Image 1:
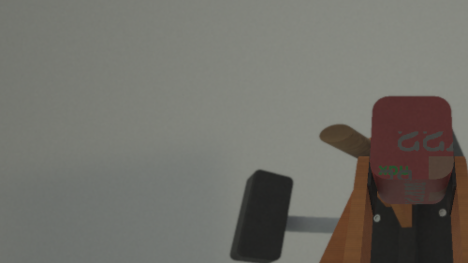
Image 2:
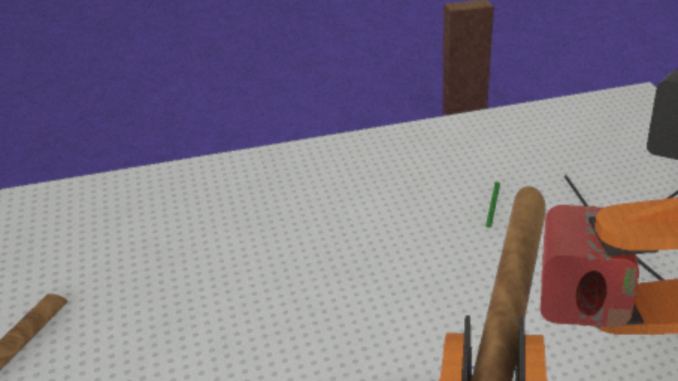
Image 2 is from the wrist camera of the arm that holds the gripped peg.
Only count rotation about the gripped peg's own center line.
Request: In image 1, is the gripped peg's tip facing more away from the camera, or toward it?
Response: Toward
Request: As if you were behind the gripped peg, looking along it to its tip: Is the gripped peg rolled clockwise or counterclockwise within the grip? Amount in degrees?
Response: Counterclockwise, 2.3°
